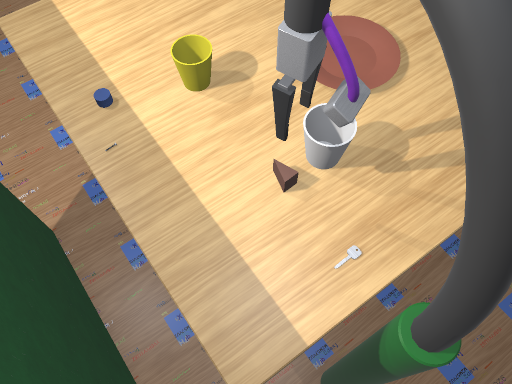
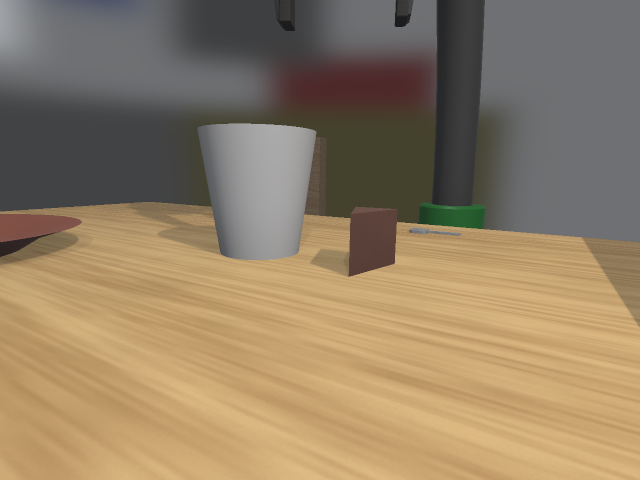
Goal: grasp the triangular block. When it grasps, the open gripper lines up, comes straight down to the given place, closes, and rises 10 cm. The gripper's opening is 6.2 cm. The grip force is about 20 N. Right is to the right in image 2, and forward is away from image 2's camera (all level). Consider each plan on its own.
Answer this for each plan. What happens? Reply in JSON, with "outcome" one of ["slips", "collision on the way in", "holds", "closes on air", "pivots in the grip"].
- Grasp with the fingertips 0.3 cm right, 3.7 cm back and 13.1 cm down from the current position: {"outcome": "closes on air"}
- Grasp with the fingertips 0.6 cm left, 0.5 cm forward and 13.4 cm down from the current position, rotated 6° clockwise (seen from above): {"outcome": "collision on the way in"}
